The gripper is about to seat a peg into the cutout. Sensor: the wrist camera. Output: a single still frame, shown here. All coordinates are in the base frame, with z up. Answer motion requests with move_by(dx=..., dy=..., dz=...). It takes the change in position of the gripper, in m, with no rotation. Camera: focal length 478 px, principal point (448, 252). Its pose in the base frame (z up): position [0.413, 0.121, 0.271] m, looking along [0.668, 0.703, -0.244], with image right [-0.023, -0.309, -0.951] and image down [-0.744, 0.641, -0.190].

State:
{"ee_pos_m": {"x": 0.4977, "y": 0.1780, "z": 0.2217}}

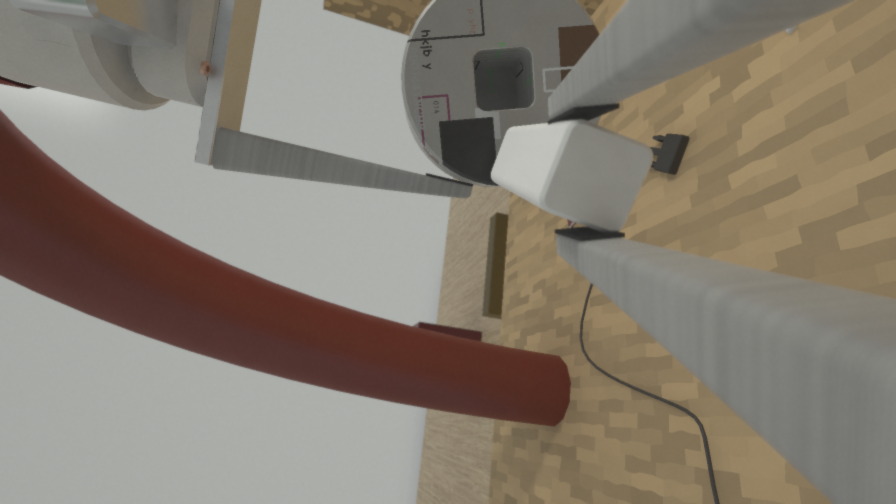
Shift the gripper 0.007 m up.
move_by(dx=0.0000, dy=0.0000, dz=0.0070)
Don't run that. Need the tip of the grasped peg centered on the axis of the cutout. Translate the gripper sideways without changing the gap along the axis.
move_by(dx=0.0178, dy=-0.0184, dz=0.0116)
